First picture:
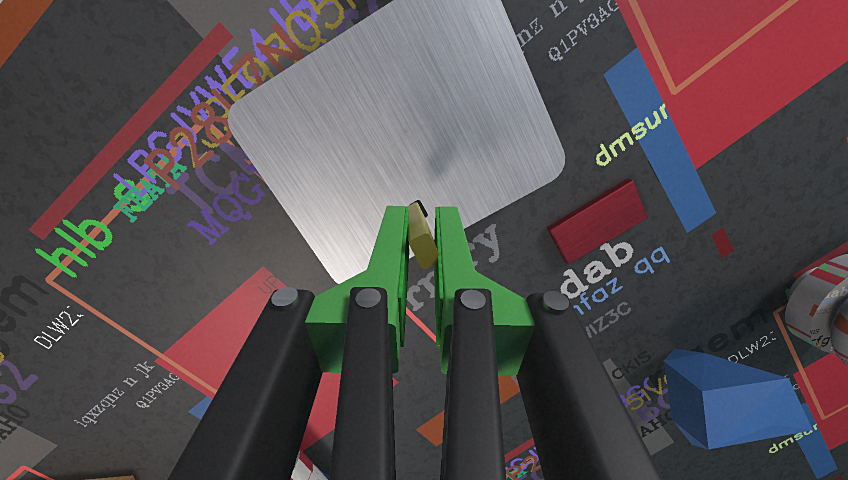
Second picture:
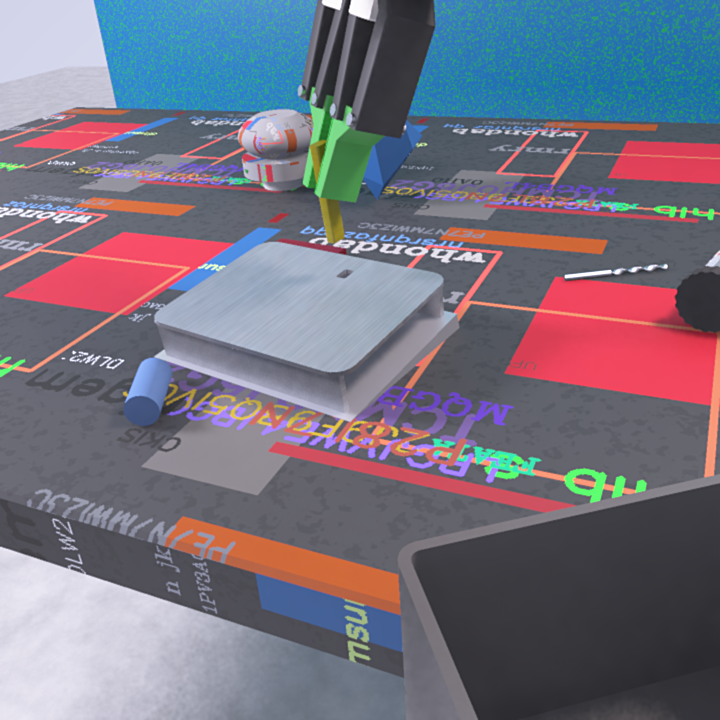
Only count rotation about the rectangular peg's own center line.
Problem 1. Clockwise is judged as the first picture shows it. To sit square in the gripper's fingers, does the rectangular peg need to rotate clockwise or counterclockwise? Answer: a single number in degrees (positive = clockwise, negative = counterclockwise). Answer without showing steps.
27
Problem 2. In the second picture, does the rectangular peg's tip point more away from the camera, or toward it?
away
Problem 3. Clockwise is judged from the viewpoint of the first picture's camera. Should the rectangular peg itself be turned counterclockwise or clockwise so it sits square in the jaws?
clockwise
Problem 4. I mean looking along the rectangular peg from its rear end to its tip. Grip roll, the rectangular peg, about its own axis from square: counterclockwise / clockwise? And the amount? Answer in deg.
counterclockwise, 27°
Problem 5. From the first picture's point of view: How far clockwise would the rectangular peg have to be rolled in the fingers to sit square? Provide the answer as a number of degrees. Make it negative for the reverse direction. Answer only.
27
